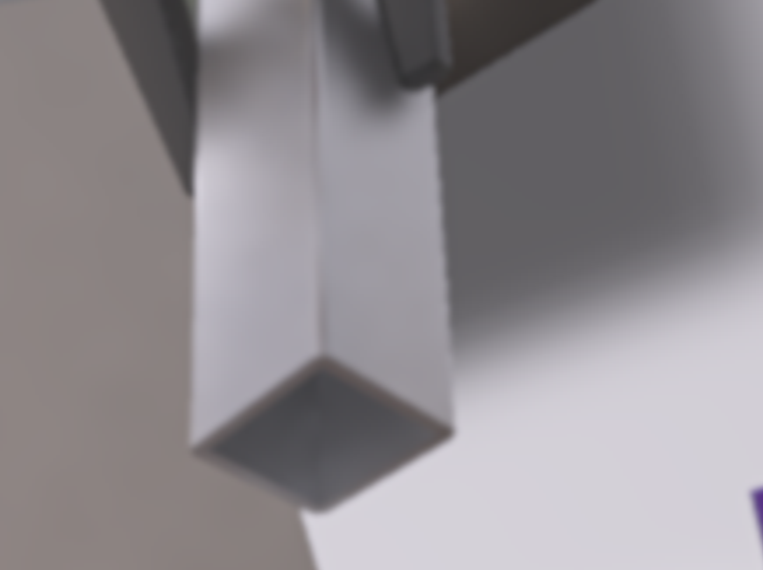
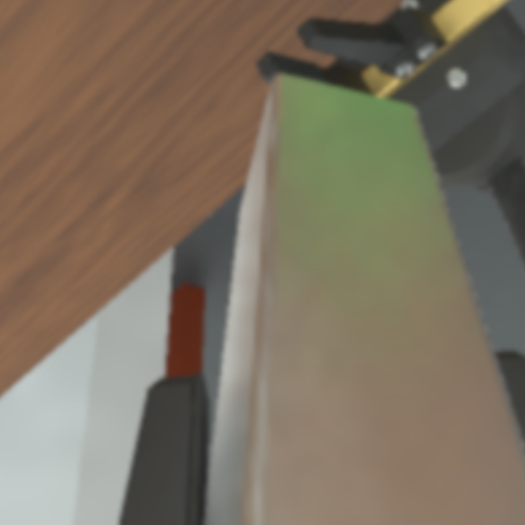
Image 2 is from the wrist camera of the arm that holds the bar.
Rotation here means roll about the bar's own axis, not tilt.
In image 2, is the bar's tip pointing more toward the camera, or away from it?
away
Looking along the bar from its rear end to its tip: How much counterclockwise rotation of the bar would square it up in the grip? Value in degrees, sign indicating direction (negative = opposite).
18
